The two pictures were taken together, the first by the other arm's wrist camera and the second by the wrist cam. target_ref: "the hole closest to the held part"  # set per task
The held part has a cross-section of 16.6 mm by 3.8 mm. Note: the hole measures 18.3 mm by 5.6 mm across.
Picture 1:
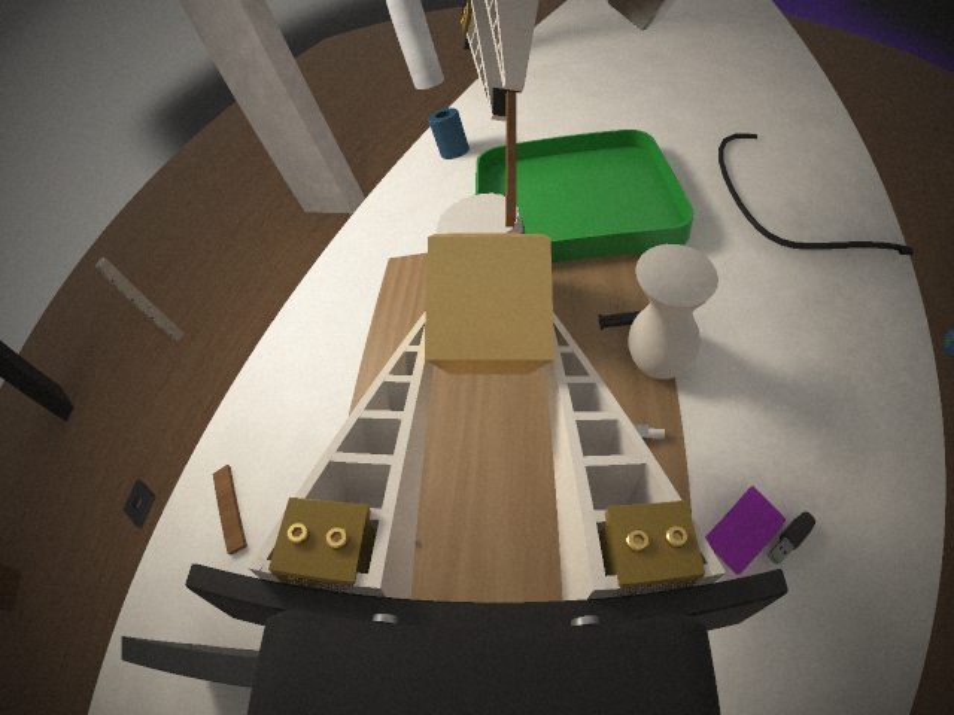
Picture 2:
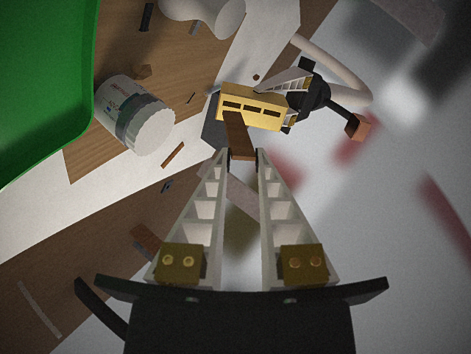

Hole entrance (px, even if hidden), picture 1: (501, 285)
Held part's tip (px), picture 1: (510, 222)
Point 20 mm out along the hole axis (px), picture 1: (500, 239)
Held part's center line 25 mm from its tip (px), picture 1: (511, 168)
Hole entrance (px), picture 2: (231, 104)
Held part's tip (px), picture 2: (231, 112)
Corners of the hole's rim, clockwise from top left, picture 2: (223, 100), (241, 104), (239, 108), (222, 105)
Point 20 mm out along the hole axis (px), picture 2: (230, 113)
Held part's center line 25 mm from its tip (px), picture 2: (235, 126)
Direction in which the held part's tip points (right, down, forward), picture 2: [-0.14, -0.69, 0.71]
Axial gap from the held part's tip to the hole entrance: 27.8 mm
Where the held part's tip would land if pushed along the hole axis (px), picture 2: (232, 101)
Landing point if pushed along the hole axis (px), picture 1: (511, 285)
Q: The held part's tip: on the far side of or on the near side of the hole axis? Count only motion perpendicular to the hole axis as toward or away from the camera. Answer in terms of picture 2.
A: Near side
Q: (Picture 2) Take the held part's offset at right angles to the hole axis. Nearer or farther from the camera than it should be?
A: nearer
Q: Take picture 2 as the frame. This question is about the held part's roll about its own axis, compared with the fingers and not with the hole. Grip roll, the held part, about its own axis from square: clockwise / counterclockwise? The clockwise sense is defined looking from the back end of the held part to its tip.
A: Clockwise
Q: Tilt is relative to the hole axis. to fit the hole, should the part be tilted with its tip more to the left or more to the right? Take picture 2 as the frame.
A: right
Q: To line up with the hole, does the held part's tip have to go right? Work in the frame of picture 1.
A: No
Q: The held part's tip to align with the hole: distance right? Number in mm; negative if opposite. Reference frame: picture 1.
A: -4.2
